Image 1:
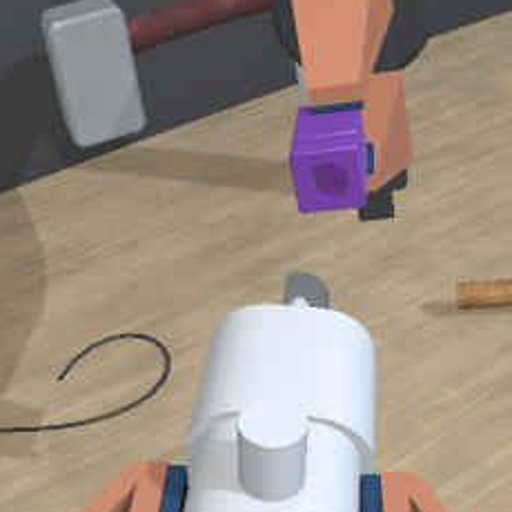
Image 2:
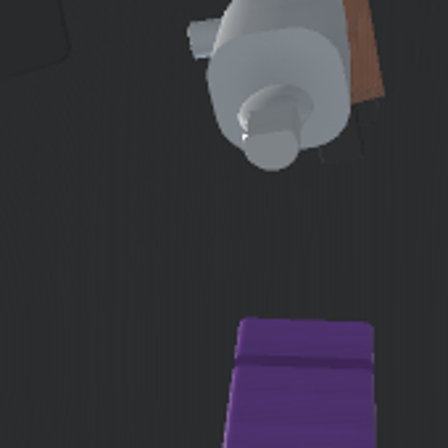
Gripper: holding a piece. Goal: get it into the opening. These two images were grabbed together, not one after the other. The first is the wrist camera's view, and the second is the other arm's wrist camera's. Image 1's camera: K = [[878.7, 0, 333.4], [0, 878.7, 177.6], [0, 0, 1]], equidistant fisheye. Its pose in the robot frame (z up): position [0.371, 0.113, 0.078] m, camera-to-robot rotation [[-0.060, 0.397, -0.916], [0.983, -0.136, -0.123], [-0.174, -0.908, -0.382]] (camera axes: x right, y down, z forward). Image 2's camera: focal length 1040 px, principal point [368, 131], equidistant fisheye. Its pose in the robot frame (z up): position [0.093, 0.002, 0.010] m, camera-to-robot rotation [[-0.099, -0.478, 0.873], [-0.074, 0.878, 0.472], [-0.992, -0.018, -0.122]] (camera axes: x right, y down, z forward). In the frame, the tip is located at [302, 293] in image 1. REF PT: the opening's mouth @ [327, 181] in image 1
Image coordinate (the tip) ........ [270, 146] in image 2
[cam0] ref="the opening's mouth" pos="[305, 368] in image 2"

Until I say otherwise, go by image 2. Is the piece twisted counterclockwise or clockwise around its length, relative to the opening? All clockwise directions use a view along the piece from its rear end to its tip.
Clockwise
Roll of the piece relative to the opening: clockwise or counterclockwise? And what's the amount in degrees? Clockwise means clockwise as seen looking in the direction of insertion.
12° clockwise
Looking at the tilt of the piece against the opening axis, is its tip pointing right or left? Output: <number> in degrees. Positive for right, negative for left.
0
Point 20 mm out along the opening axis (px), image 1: [322, 227]
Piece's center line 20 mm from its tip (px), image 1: [292, 370]
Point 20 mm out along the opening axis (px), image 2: [310, 272]
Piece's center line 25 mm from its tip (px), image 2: [280, 81]
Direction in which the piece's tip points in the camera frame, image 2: [0.01, 0.47, -0.88]
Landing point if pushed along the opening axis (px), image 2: [241, 363]
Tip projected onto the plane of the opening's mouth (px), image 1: [320, 151]
